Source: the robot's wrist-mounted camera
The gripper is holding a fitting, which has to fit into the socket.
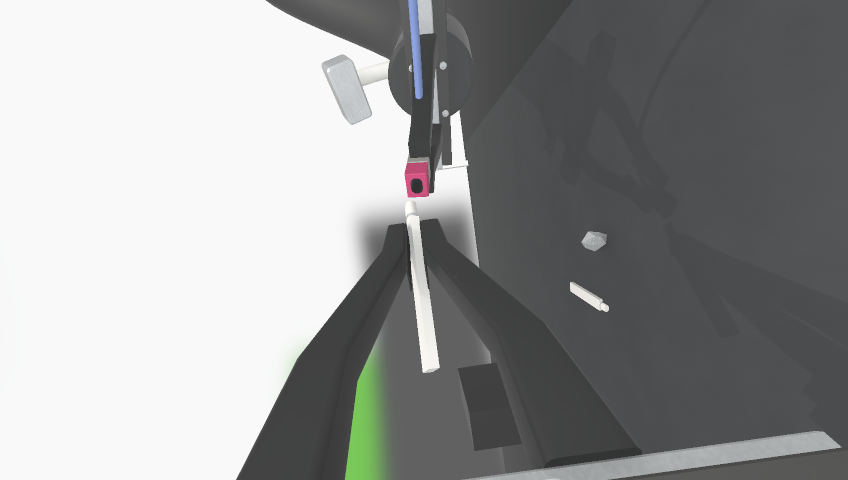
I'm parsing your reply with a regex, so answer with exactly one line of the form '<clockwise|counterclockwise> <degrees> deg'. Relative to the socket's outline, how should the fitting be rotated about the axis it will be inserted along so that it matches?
counterclockwise 15 deg
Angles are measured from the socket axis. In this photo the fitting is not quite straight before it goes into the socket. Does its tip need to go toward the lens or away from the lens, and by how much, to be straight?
Away from the lens, 20°
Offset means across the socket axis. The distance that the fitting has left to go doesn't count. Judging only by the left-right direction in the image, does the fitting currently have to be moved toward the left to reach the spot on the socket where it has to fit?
No
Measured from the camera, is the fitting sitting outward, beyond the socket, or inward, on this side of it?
Outward
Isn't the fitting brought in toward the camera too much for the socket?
No
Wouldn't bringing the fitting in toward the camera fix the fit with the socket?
Yes
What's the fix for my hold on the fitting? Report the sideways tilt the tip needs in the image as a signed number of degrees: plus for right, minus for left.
13°
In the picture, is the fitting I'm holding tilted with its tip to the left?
Yes
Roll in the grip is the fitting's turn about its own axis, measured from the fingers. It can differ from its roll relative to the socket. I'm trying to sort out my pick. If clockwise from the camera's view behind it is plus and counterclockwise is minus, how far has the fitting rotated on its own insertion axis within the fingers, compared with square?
14°
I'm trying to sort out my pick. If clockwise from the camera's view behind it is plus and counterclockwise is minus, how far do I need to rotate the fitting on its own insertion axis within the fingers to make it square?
-14°
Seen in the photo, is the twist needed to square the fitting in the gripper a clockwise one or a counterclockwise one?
It's a counterclockwise twist.
